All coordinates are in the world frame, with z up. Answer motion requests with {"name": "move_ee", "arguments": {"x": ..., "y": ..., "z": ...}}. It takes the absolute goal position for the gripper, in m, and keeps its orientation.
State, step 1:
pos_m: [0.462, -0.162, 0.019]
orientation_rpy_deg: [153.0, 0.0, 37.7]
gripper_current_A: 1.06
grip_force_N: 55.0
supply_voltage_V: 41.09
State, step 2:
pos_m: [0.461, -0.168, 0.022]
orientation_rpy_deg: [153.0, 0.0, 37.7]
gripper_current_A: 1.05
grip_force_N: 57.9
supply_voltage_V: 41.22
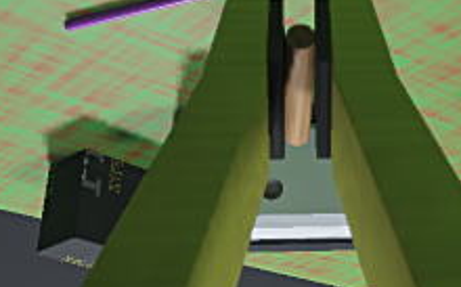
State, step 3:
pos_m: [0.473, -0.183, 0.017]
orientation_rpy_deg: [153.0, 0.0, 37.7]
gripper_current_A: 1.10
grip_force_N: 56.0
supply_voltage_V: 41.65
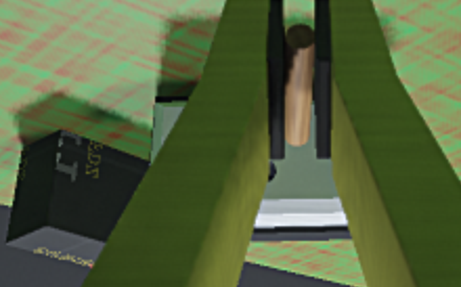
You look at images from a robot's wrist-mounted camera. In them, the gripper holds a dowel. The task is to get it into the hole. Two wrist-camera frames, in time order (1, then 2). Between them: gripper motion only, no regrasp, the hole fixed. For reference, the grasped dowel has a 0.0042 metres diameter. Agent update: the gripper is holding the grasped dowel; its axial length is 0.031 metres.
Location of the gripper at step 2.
[0.461, -0.168, 0.022]
